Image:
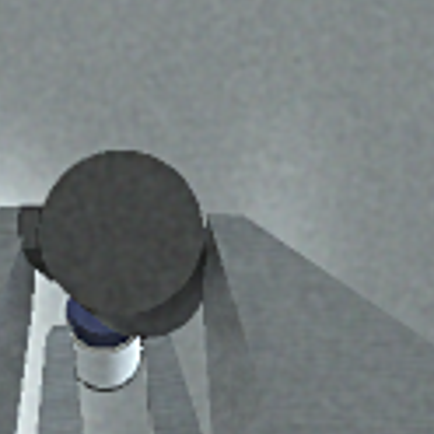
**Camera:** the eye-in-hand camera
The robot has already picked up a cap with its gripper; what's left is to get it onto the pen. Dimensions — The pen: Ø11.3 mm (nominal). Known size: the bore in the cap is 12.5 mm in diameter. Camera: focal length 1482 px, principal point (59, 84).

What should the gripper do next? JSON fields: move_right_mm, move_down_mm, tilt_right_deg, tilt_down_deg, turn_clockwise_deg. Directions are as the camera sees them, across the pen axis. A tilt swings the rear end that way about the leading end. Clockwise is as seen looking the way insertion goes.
{"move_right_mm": -5.0, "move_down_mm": -3.2, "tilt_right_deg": 5, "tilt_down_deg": -5, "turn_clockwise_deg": 0}

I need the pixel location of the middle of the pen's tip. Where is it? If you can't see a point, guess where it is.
(102, 288)

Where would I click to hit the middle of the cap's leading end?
(143, 273)

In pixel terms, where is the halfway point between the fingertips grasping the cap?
(119, 254)

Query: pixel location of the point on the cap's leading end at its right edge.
(208, 272)

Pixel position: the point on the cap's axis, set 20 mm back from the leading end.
(133, 253)

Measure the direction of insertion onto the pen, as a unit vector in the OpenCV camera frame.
[0.03, 0.31, 0.95]

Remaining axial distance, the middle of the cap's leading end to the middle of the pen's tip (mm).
Hard to tell from nearly end-on: roughly 14 to 36 mm. A look from the side would help.

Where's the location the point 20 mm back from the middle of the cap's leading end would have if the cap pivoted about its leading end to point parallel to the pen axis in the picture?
(147, 238)

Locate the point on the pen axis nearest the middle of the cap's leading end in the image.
(101, 246)

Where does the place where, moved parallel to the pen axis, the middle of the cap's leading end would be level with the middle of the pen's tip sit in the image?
(139, 311)

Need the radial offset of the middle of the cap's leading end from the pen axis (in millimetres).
5.9
